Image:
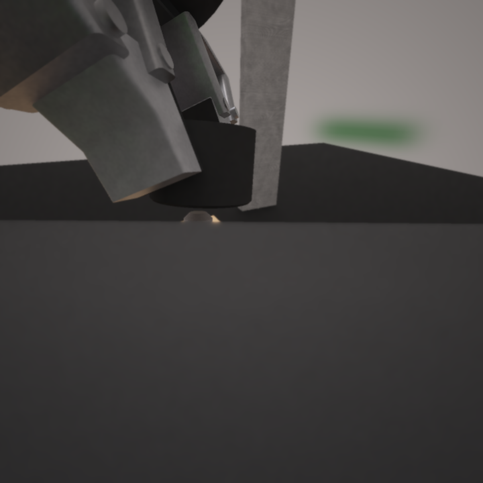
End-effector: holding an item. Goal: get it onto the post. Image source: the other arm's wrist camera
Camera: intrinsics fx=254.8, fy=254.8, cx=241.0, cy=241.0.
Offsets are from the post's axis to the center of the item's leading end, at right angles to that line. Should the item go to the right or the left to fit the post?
It should go to the left.
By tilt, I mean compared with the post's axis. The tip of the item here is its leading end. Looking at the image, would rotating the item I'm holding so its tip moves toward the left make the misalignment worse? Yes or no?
Yes
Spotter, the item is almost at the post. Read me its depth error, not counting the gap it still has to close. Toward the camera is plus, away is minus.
+4.4 mm
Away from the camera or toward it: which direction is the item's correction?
Away from the camera.
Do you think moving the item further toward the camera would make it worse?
Yes
